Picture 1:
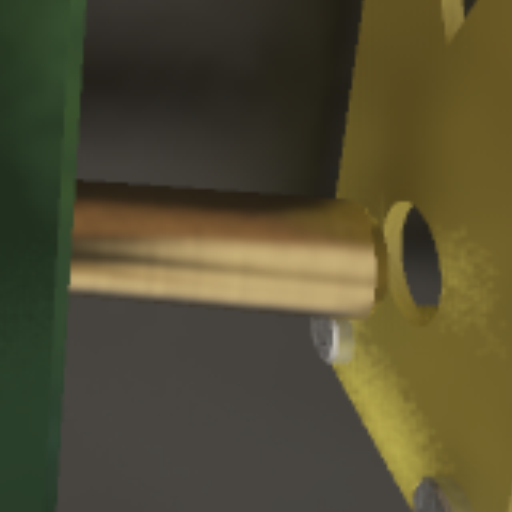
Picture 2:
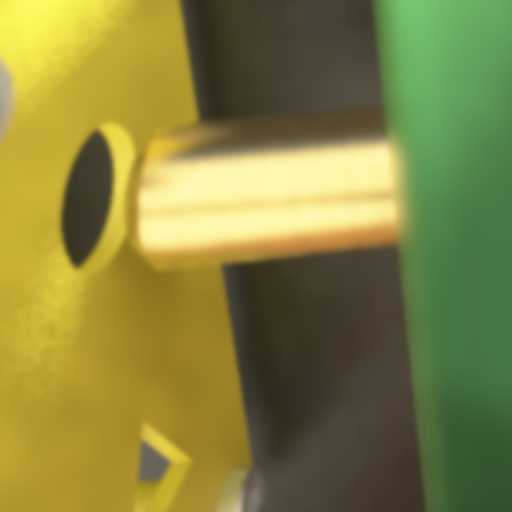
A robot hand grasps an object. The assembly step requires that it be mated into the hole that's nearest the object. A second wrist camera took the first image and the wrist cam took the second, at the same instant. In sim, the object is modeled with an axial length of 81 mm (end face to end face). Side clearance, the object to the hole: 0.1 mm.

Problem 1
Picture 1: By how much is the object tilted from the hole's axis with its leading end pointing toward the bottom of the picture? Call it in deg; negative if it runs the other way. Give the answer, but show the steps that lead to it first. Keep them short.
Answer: Leading end at (374, 261)
20 mm back along its center line: (142, 242)
If it were straight, that would be at (146, 256)
The difference has a component of 14.0 px toward the top of the picture
At about 11.67 px/mm, that's 14.0 / 11.67 = 1.2 mm
Its back end leans asin(1.2 / 20) = 3° that way, so its leading end points toward the bottom of the picture
So: 3
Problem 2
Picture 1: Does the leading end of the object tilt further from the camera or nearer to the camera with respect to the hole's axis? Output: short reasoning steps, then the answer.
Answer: Leading end at (374, 261)
20 mm back along its center line: (142, 242)
If it were straight, that would be at (146, 256)
The difference has a component of 4.5 px further from the camera
At about 2.31 px/mm, that's 4.5 / 2.31 = 1.9 mm
Its back end leans asin(1.9 / 20) = 5° that way, so its leading end points nearer to the camera
So: nearer
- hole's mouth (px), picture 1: (410, 262)
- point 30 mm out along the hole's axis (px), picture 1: (68, 255)
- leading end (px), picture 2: (143, 197)
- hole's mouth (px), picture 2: (101, 197)
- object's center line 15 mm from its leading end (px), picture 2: (354, 178)
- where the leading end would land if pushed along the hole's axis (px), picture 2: (101, 198)
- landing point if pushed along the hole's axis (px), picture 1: (410, 261)
